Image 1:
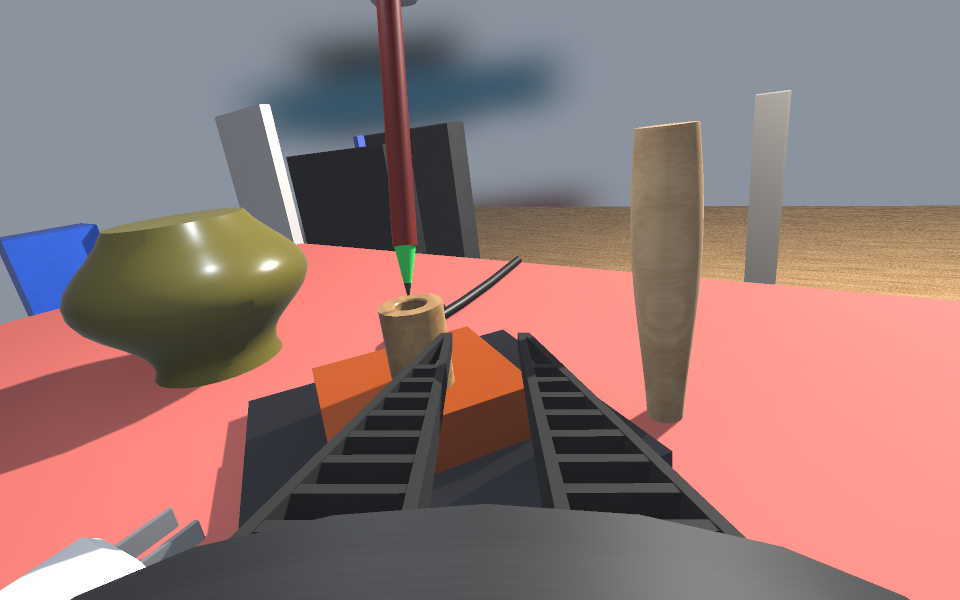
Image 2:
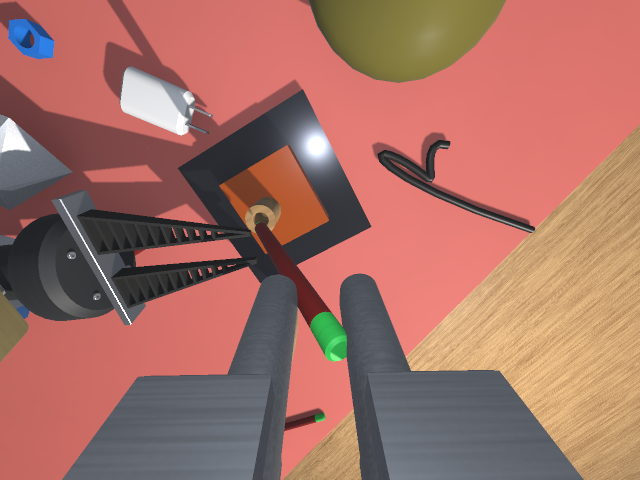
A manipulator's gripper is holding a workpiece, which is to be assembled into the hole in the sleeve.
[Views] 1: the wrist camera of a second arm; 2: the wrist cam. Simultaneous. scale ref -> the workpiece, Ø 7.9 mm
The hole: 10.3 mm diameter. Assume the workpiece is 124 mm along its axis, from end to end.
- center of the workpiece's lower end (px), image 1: (408, 295)
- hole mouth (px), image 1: (410, 304)
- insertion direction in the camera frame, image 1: [0.12, 0.94, 0.32]
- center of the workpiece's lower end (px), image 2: (256, 222)
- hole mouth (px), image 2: (260, 219)
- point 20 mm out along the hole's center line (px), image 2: (253, 228)
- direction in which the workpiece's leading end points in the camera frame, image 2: [-0.38, -0.32, 0.87]
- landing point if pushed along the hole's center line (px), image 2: (258, 220)
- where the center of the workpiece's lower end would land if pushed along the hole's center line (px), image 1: (410, 305)
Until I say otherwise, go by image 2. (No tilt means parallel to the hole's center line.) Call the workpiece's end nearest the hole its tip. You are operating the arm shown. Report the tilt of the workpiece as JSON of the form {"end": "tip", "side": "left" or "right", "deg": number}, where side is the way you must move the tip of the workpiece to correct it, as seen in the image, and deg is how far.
{"end": "tip", "side": "right", "deg": 21.9}
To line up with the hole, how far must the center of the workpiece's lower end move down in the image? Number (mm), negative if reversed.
-0.4
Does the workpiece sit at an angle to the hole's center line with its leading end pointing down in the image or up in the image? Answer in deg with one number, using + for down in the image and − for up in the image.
0.0
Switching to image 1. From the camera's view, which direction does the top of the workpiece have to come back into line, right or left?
Left
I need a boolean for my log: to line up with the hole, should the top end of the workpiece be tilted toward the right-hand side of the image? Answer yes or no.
no
